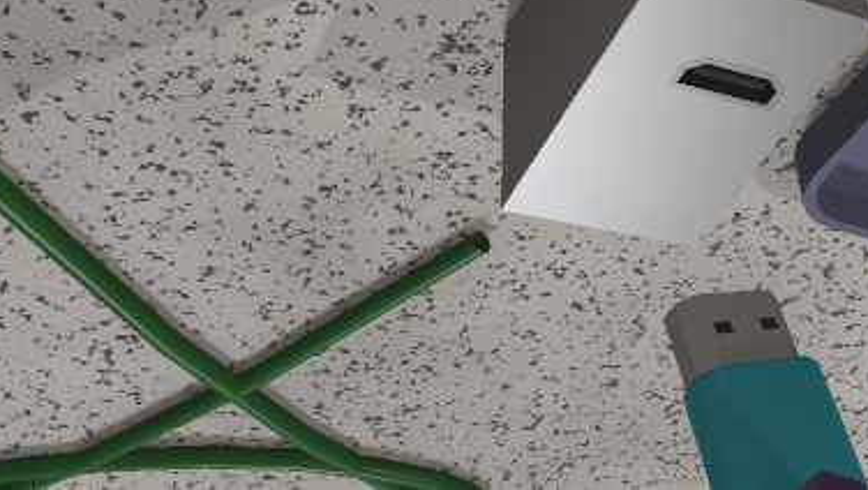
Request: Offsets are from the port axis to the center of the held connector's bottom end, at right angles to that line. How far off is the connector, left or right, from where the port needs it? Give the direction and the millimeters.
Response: 5.1 mm left
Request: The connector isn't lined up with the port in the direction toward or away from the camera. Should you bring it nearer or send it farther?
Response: Farther
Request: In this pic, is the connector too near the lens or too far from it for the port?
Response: Too near
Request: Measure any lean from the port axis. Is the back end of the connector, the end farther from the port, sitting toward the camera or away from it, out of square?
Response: Away from it
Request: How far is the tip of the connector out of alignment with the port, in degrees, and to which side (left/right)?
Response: 11 degrees, left
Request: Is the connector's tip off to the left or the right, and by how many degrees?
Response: The left, 11°
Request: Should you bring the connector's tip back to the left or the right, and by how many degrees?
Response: The right, 11°
